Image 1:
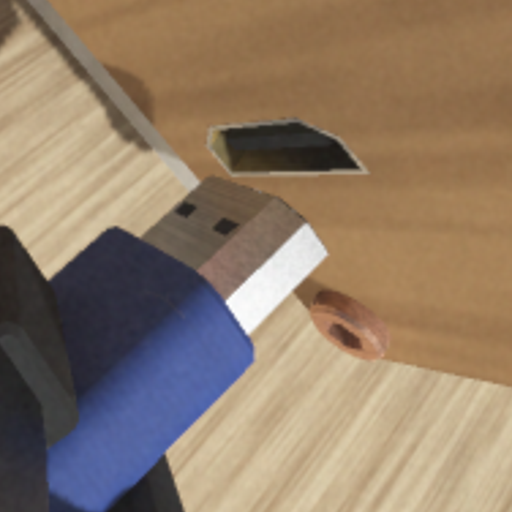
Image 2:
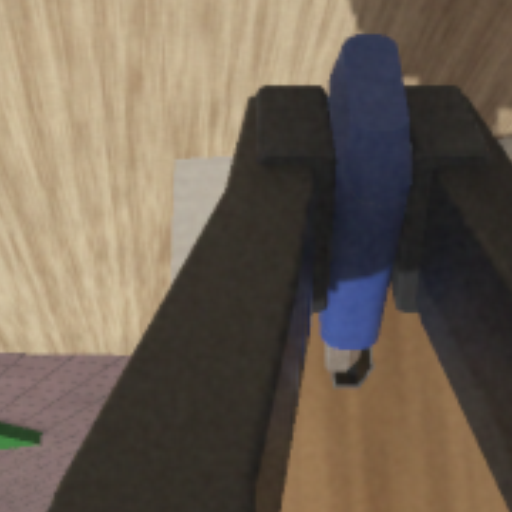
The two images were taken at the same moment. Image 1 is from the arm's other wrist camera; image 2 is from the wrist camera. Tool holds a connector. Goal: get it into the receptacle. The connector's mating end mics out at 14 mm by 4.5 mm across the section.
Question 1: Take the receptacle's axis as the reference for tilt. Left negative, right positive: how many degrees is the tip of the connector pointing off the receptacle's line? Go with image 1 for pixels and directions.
13°
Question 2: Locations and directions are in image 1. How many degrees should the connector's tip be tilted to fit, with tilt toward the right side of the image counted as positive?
-13°
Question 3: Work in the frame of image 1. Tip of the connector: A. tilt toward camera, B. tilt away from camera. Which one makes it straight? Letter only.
B
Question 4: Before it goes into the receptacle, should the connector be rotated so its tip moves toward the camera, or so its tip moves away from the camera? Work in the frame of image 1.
It should be rotated so its tip moves away from the camera.
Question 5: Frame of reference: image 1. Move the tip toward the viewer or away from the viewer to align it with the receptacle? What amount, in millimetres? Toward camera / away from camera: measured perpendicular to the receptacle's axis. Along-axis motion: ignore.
0.5 mm toward
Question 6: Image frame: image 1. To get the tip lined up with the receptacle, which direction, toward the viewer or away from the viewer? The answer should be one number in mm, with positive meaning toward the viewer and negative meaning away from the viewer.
0.5
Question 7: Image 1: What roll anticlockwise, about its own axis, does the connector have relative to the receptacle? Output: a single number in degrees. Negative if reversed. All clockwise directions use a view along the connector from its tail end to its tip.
0
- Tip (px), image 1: [258, 206]
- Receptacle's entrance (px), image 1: [272, 148]
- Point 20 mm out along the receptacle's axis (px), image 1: [144, 352]
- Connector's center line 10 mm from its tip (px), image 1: [168, 290]
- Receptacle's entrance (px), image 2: [350, 334]
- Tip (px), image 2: [340, 326]
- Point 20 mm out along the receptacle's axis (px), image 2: [349, 286]
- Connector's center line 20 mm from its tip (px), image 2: [352, 237]
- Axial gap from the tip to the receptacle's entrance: 5.0 mm
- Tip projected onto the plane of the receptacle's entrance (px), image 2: [340, 336]
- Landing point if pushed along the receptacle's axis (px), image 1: [285, 160]
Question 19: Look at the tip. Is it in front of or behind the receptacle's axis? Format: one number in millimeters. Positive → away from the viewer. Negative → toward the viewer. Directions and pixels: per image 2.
-0.4
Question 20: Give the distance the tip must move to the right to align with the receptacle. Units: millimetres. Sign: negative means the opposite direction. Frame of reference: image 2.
1.4
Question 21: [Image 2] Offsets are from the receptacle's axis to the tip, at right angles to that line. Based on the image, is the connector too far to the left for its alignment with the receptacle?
Yes
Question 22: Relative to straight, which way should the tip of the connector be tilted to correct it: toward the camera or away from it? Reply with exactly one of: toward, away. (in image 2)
away
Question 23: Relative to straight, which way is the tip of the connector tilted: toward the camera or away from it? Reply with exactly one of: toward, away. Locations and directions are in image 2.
toward
